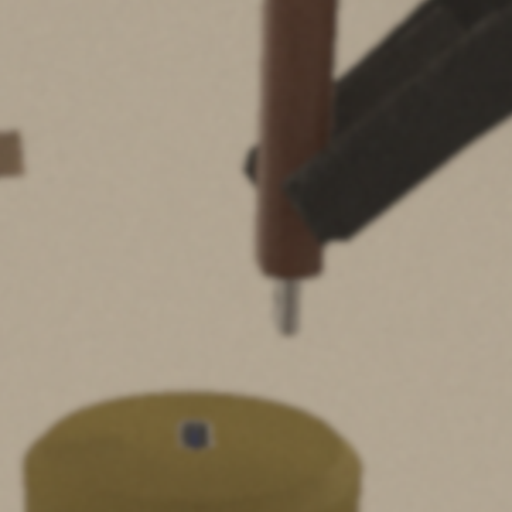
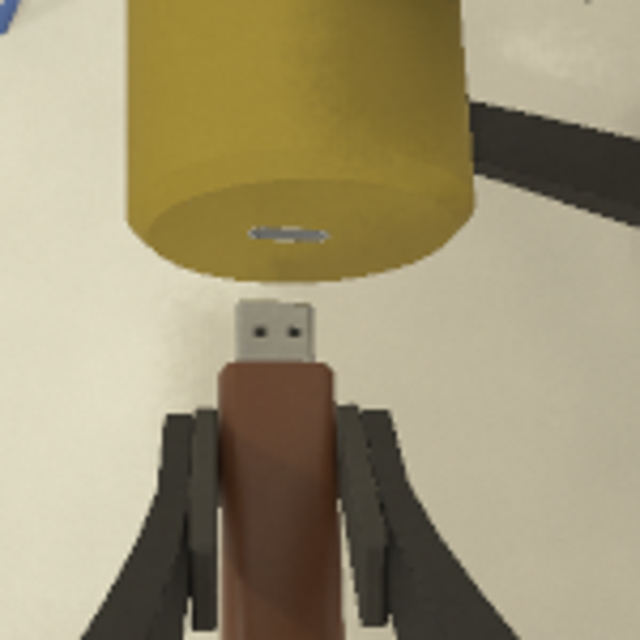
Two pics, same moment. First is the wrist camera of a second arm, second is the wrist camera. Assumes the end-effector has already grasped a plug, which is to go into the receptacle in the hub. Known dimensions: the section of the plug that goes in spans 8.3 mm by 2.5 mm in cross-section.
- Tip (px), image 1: (285, 326)
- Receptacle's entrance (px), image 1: (195, 434)
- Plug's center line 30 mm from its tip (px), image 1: (297, 56)
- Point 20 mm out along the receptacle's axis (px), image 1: (197, 267)
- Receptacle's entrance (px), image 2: (288, 234)
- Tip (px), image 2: (273, 304)
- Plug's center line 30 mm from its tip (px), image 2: (281, 596)
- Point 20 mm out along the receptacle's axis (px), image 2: (293, 405)
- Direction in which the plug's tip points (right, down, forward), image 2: [-0.02, -0.95, 0.31]
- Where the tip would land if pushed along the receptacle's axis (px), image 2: (270, 198)
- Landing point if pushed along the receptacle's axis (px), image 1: (281, 421)
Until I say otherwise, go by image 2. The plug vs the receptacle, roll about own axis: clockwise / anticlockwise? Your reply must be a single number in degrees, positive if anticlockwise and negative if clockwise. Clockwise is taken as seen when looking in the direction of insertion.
2
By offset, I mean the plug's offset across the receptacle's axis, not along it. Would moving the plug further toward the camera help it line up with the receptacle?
No
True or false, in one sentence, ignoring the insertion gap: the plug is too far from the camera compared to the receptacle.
False, it is not too far from the camera.
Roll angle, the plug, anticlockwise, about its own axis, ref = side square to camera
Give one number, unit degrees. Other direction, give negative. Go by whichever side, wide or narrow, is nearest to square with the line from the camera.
-12
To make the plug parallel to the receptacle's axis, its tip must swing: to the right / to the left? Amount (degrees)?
0 degrees
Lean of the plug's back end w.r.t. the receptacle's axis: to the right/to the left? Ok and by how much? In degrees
0 degrees
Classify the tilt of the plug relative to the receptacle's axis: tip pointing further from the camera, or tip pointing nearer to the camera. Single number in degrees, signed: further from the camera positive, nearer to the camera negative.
0
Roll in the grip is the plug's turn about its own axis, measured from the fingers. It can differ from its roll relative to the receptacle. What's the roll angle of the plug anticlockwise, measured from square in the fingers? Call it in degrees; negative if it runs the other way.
-10
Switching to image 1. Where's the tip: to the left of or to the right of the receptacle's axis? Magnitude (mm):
Right, 10.3 mm
